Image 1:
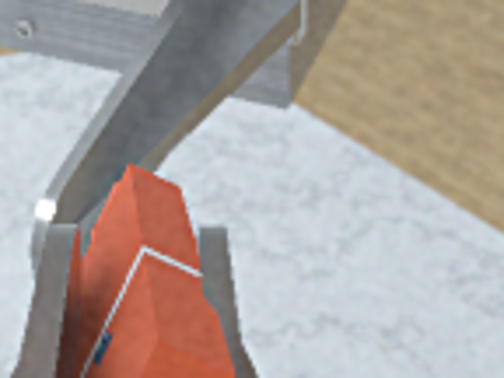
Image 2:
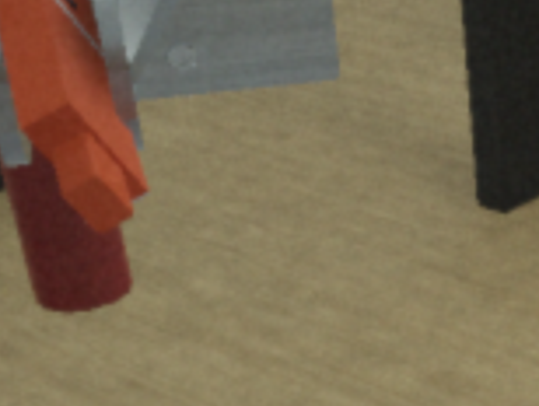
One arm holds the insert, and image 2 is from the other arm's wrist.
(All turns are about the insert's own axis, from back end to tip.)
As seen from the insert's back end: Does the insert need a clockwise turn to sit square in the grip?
No

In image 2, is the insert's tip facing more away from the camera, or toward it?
Toward

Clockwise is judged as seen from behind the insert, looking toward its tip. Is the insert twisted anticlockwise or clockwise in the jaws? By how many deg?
Clockwise, 25°
